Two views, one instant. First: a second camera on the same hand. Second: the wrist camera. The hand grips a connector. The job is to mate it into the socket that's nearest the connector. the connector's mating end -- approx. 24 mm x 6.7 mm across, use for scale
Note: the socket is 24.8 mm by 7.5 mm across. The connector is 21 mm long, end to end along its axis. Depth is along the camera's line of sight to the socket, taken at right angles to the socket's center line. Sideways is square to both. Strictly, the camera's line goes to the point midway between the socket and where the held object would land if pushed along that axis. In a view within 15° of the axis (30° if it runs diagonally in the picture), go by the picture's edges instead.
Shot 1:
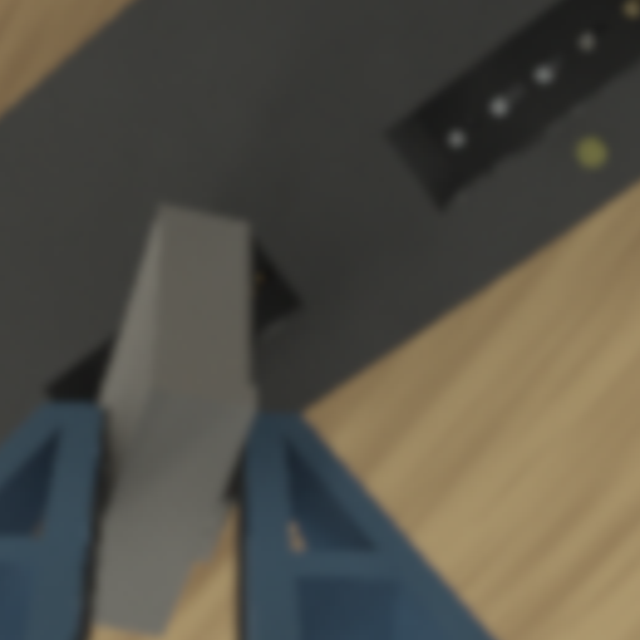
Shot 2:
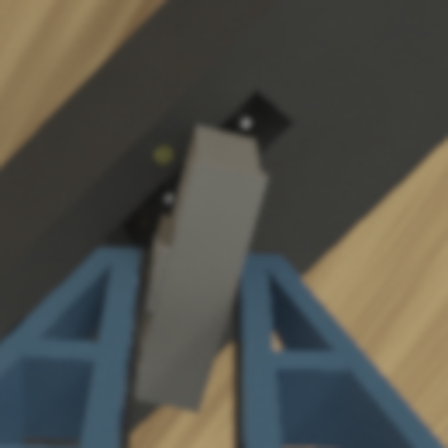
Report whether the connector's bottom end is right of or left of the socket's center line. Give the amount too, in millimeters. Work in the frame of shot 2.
Left, 3.1 mm

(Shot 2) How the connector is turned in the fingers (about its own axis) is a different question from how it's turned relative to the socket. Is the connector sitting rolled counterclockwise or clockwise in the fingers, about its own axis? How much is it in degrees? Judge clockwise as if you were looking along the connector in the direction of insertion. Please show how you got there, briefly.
Across its leading end, its midline runs from (170, 224) to (227, 239)
Square in the fingers, that would run from (169, 230) to (228, 233)
So it's rolled about 12° clockwise
=> Clockwise, 12°

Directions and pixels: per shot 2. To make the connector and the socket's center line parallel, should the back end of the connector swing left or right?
Right

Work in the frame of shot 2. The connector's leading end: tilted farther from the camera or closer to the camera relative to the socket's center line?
Farther

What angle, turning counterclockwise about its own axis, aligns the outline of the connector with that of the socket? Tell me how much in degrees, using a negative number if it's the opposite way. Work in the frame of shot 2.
-31
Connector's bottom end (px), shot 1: (166, 327)
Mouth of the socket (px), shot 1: (168, 350)
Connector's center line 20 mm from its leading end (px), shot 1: (157, 517)
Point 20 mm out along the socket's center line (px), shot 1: (59, 440)
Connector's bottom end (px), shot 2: (198, 232)
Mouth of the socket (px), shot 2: (199, 181)
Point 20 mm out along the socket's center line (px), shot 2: (267, 288)
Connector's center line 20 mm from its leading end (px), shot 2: (197, 290)
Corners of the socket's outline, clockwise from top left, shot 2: (103, 239), (256, 89), (294, 122), (144, 267)
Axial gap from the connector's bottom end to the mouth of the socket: 4.4 mm
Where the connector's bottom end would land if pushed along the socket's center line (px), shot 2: (185, 209)
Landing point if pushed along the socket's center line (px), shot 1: (188, 310)
